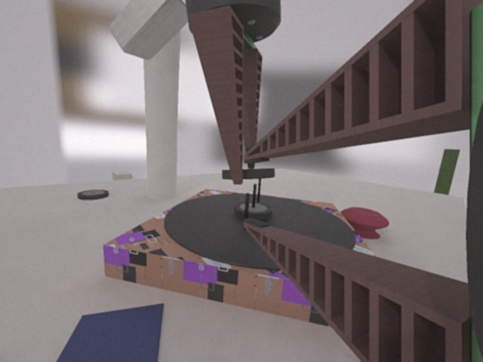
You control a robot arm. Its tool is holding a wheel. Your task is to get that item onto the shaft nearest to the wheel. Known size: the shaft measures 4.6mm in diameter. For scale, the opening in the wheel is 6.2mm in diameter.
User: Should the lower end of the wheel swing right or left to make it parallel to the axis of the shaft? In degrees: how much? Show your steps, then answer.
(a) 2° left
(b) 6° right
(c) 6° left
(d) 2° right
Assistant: Lower end at [248, 178]
10 mm back along its center line: [248, 168]
If it were straight, that would be at [249, 168]
The difference has a component of 1.0 px left
At about 0.99 px/mm, that's 1.0 / 0.99 = 1.0 mm
Its top leans asin(1.0 / 10) = 6° that way, so its lower end points right
=> c

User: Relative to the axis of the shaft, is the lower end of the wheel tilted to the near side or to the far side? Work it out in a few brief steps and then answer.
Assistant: If it were straight, the wheel would be seen about 80° from end-on
It's seen about 87° from end-on
Its top leans 87 - 80 = 7° to the far side, so its lower end points to the near side
=> near side

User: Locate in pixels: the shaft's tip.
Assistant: [247, 192]

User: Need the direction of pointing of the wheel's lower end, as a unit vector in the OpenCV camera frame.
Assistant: [0.04, 1.00, 0.06]

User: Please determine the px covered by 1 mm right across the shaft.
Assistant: 0.9

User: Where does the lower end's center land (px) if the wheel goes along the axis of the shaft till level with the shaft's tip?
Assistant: [247, 195]
